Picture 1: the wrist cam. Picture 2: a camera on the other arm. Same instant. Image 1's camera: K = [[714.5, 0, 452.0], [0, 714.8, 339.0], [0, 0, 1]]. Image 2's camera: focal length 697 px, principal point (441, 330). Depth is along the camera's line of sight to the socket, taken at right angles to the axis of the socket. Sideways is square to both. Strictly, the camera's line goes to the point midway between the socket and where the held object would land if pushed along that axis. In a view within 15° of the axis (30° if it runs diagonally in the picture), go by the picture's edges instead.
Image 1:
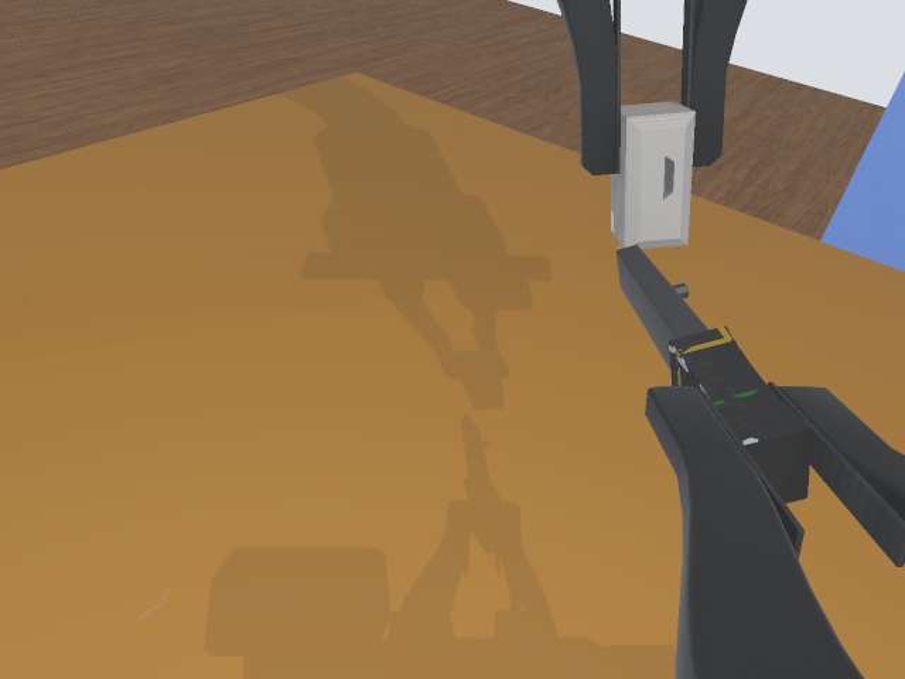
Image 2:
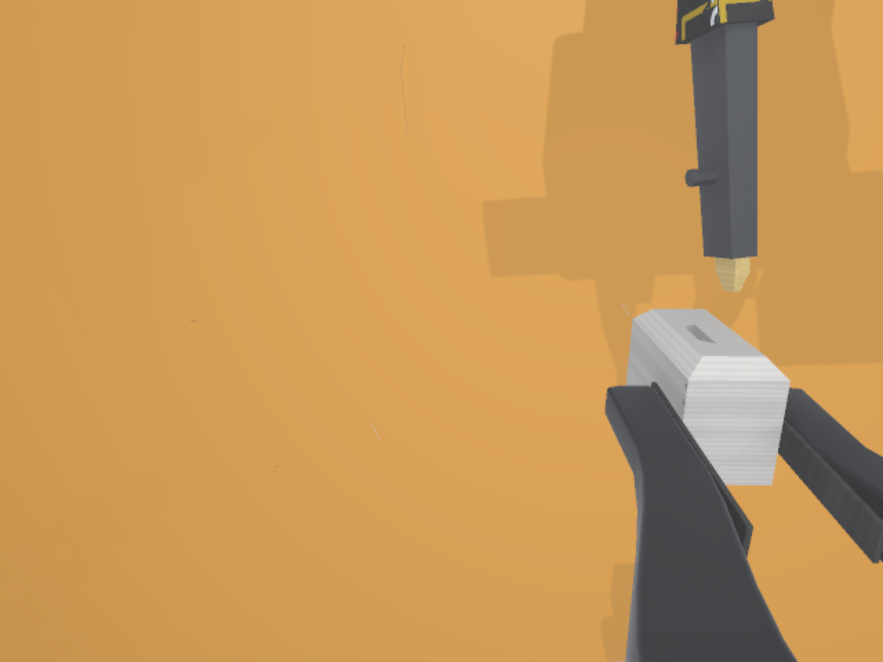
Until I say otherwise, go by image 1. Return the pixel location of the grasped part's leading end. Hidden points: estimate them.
(620, 254)
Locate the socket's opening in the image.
(669, 177)
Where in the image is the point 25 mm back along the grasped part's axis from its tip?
(665, 318)
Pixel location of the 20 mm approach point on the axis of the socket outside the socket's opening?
(700, 204)
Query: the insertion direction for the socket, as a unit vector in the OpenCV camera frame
[0.01, -0.43, 0.90]
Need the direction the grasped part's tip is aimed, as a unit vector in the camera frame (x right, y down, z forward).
[-0.12, -0.54, 0.83]
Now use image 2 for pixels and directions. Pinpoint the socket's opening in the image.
(698, 333)
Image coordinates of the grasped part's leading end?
(730, 290)
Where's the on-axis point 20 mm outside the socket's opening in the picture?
(717, 190)
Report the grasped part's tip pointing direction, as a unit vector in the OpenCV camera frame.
[0.10, 0.98, 0.17]
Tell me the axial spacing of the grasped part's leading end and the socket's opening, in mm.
2.7
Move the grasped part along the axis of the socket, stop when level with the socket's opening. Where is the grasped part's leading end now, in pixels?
(728, 307)
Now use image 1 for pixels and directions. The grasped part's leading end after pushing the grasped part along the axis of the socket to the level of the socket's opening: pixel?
(617, 249)
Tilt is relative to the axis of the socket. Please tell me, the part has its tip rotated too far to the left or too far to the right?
Too far to the left.
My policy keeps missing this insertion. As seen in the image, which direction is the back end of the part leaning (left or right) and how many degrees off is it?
Right, 7.2 degrees
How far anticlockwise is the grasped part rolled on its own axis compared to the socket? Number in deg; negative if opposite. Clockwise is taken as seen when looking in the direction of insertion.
+8.6
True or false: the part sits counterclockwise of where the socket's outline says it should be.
True.
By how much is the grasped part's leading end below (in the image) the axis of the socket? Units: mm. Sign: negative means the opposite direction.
+14.7
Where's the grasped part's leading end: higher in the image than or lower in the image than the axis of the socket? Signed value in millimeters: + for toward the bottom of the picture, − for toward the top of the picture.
+14.7
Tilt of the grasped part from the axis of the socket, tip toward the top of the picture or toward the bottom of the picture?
up
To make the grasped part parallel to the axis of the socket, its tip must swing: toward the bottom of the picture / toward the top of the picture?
down
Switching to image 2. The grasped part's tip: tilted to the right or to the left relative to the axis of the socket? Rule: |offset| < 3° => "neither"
right
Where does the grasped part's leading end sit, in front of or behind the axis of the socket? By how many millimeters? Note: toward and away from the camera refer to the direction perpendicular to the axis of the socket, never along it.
16.6 mm behind
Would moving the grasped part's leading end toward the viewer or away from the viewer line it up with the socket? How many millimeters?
16.6 mm toward
